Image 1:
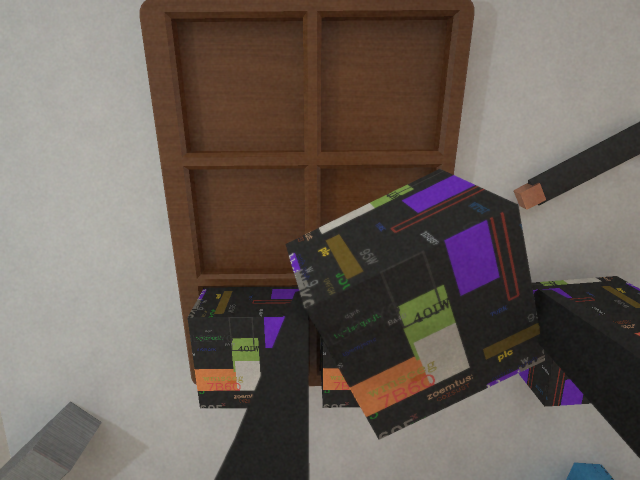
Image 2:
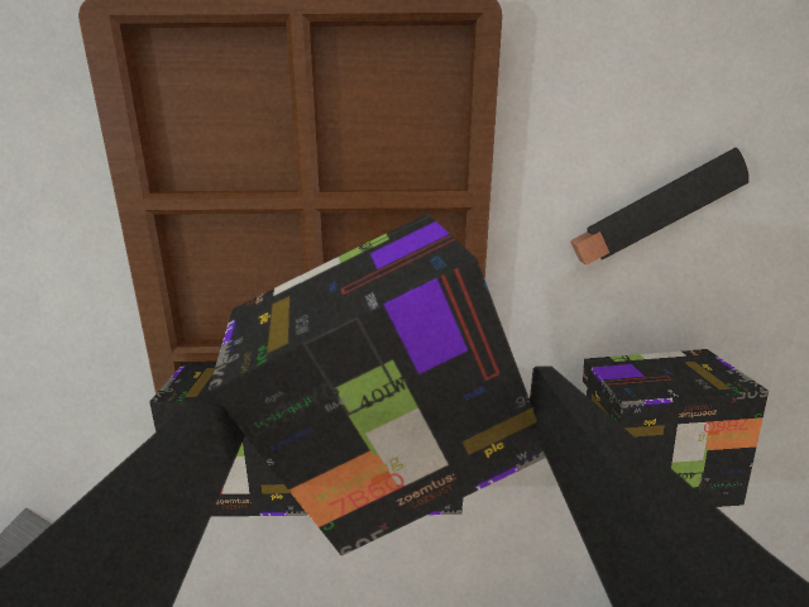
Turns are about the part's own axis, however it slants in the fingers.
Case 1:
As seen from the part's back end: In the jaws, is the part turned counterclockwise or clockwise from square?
Counterclockwise
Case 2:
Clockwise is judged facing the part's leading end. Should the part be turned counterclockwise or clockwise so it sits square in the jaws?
Counterclockwise
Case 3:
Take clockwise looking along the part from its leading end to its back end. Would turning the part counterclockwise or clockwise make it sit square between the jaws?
Counterclockwise
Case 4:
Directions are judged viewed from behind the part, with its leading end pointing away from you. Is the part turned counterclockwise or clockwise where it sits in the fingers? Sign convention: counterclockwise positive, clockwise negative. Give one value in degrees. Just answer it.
24
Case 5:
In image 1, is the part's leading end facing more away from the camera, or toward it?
Away
